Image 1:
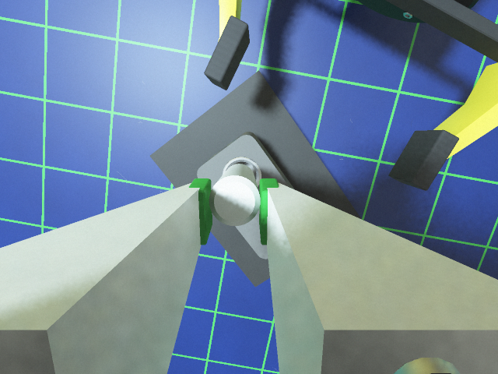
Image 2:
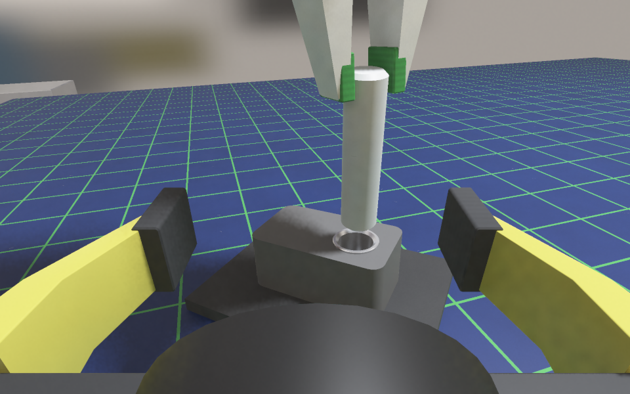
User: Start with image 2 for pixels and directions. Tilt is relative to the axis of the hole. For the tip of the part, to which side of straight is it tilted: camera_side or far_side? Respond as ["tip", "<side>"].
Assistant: ["tip", "far_side"]
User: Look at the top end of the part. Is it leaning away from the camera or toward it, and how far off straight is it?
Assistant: Toward the camera, 7 degrees
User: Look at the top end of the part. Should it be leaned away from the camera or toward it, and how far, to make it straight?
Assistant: Away from the camera, 7 degrees
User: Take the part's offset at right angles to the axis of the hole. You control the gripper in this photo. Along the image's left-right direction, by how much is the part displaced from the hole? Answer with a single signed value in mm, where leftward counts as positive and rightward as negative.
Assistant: -1.1 mm
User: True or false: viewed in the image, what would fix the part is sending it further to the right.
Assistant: False
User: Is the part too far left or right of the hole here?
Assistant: right
